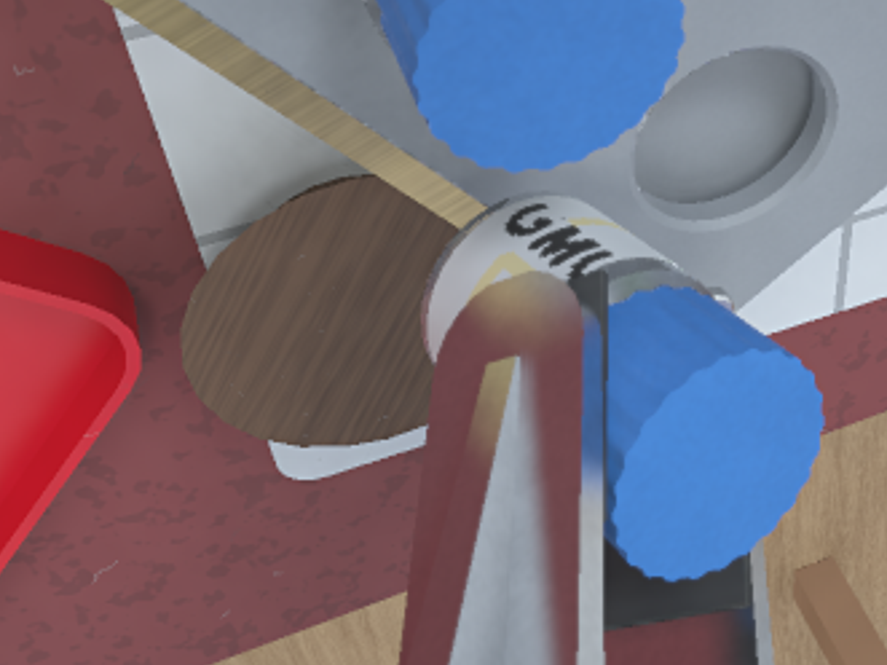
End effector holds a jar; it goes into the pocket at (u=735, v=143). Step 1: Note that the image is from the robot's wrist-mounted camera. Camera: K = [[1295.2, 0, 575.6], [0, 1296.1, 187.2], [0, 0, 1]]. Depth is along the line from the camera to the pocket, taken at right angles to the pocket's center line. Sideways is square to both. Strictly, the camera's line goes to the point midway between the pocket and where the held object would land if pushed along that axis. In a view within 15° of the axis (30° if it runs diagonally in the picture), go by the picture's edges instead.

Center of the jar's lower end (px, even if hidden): (513, 286)
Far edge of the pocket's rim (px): (764, 206)
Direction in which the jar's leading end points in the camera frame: [-0.52, -0.36, 0.77]
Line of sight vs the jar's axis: 39.7 degrees
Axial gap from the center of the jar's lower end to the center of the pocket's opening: 13 mm
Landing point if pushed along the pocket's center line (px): (476, 206)
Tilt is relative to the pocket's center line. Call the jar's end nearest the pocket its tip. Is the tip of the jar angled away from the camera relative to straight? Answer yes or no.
yes
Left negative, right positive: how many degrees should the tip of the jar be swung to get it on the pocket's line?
17.0°
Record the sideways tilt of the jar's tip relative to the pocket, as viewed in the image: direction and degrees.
Left, 17.0°
